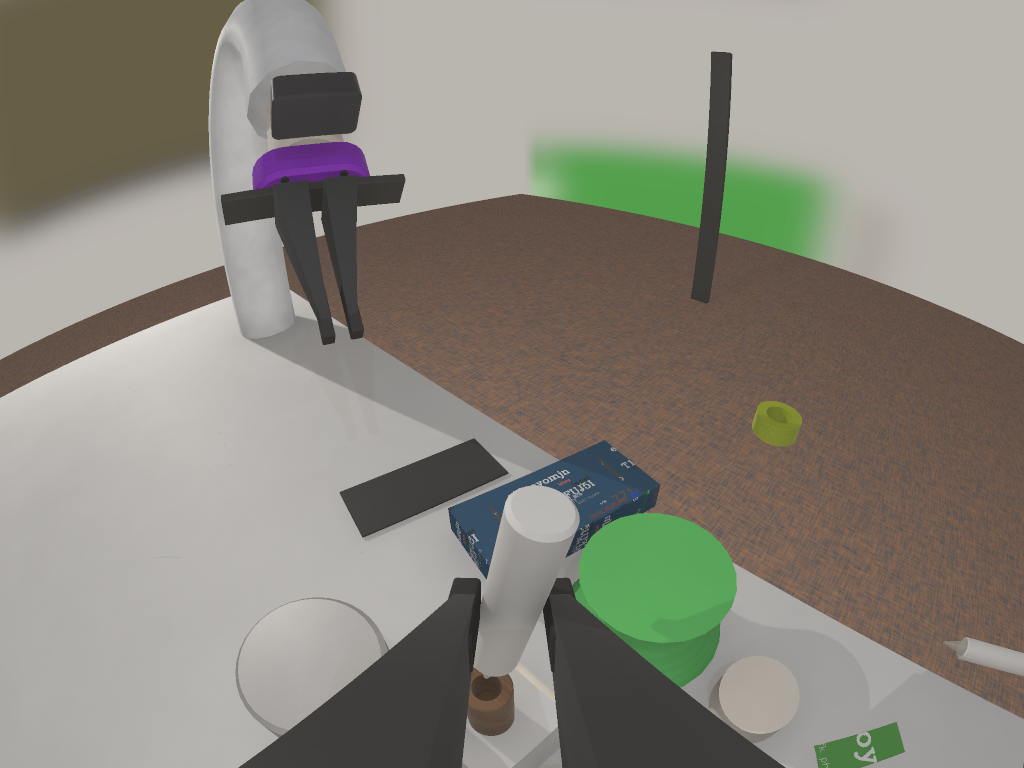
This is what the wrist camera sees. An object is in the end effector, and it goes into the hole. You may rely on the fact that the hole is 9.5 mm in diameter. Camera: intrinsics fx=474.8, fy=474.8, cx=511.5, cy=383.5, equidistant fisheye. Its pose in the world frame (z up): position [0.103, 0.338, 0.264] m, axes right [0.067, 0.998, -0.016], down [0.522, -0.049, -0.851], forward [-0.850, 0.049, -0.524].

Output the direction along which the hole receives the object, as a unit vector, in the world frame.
[0.00, 0.00, -1.00]
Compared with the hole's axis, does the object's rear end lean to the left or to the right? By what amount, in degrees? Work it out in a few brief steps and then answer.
Leading end at (486, 676)
50 mm back along its center line: (516, 592)
If it were straight, that would be at (473, 587)
The difference has a component of 41.4 px to the right
At about 4.63 px/mm, that's 41.4 / 4.63 = 8.9 mm
Its rear end leans asin(8.9 / 50) = 10° that way, so its leading end points to the left
Final answer: right, 10°
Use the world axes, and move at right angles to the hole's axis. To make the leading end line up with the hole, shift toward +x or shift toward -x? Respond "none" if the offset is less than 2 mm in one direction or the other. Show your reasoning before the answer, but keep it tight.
Move to the right ≈ -0.5 mm, along [-0.10, 0.99, 0.00]
Move away from the viewer ≈ -1.3 mm, along [-0.99, -0.10, 0.00]
x: -0.5 × -0.1 + -1.3 × -0.99 = 1.3 mm
Final answer: none
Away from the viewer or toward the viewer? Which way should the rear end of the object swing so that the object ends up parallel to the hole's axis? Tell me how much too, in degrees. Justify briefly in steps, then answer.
Leading end at (486, 676)
50 mm back along its center line: (516, 592)
If it were straight, that would be at (473, 587)
The difference has a component of 8.5 px toward the viewer
At about 3.76 px/mm, that's 8.5 / 3.76 = 2.3 mm
Its rear end leans asin(2.3 / 50) = 3° that way, so its leading end points away from the viewer
Final answer: away, 3°
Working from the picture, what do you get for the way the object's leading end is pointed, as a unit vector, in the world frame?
[-0.03, -0.18, -0.98]
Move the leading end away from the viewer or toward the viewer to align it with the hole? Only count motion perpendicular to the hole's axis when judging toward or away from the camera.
toward
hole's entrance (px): (486, 687)
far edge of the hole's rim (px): (484, 674)
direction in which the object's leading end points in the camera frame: [-0.17, 0.83, 0.53]
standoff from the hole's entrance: 5.9 mm
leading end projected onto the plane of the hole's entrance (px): (487, 683)
